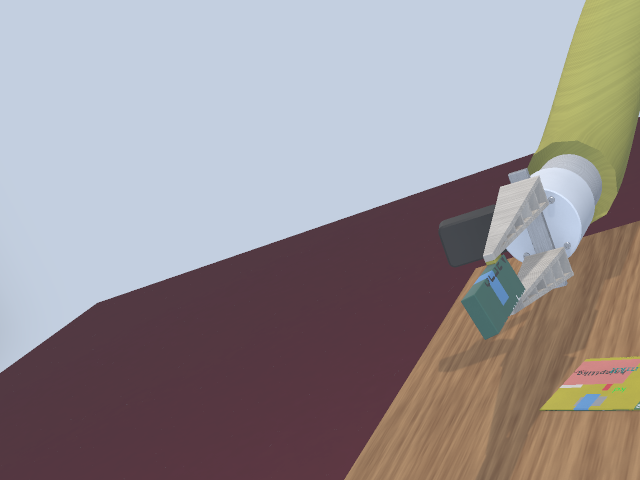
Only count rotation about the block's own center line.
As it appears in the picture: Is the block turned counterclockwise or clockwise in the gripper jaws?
counterclockwise
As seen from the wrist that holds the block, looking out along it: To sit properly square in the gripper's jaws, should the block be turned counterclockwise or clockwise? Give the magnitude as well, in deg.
counterclockwise, 12°
